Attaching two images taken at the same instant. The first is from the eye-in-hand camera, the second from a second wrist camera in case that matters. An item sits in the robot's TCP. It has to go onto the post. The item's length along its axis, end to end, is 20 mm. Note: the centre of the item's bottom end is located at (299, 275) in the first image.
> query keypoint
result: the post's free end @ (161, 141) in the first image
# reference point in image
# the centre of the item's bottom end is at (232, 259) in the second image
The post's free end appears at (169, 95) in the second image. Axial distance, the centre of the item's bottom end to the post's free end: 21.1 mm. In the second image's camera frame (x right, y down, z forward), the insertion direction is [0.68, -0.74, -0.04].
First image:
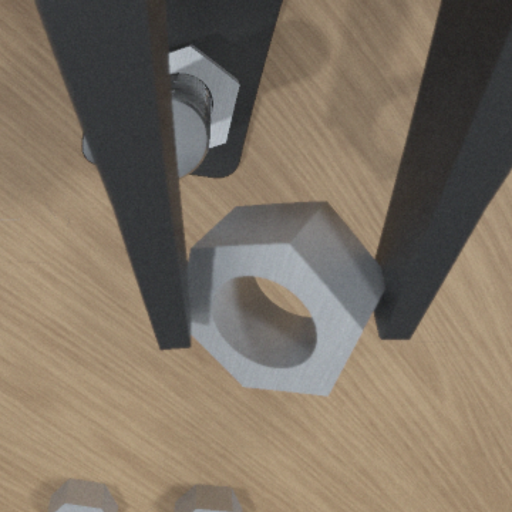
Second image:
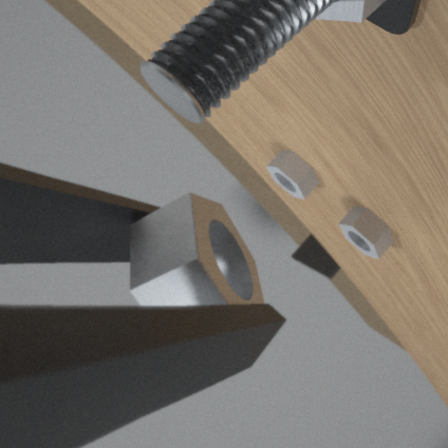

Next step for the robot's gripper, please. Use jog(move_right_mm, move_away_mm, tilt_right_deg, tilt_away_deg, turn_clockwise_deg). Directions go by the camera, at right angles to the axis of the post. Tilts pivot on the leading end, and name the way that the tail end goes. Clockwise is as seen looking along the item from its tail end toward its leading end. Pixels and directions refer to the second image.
jog(-43.1, -3.9, 17, -26, 0)
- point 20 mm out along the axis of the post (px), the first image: (153, 159)
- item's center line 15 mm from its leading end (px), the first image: (273, 310)
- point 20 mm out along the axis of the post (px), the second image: (117, 148)
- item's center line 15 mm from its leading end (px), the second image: (187, 279)
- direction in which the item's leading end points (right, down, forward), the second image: [0.84, -0.38, -0.38]
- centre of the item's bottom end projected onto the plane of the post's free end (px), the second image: (282, 204)
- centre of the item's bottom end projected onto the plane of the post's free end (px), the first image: (288, 241)
